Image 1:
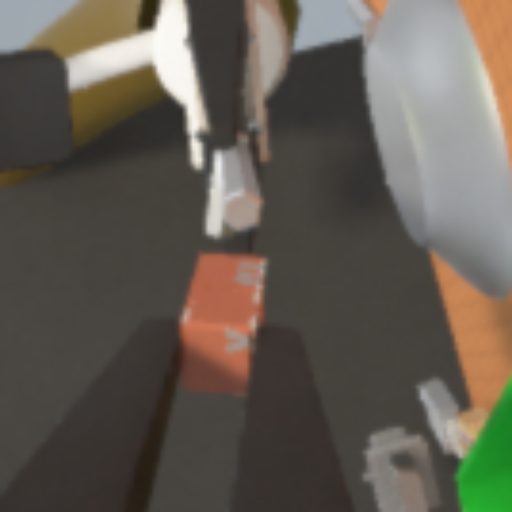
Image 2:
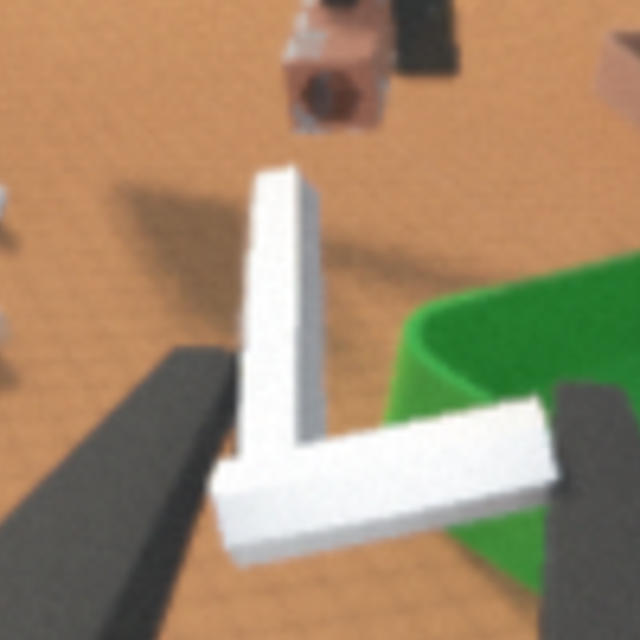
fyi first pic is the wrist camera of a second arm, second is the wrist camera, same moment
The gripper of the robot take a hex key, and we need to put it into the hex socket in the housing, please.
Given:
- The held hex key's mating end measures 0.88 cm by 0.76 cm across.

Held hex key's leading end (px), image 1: (241, 211)
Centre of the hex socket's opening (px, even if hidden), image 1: (232, 287)
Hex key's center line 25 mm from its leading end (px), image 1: (237, 183)
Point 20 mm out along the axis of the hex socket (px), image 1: (242, 238)
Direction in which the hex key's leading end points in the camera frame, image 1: [0.11, 0.19, -0.97]
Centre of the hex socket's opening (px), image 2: (331, 97)
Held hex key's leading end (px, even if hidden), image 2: (284, 200)
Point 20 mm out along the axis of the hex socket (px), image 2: (310, 169)
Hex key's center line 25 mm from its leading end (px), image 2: (281, 291)
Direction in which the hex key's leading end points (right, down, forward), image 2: [-0.12, -0.35, 0.93]
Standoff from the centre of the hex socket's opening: 28.9 mm
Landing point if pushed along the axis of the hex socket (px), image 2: (317, 91)
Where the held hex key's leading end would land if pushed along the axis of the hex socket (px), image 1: (226, 277)
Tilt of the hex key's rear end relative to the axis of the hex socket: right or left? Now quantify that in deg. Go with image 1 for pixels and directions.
6 degrees left
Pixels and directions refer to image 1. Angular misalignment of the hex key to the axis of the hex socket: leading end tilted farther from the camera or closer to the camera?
Closer
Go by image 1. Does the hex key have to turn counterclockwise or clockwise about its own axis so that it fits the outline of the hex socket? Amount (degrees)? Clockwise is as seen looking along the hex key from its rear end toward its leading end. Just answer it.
6 degrees clockwise
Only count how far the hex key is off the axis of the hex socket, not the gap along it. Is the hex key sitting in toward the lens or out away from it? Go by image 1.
in
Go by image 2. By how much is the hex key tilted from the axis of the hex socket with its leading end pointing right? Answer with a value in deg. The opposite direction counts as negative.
-6
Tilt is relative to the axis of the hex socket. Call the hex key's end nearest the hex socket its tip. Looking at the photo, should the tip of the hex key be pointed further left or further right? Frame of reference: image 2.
It should be pointed further right.
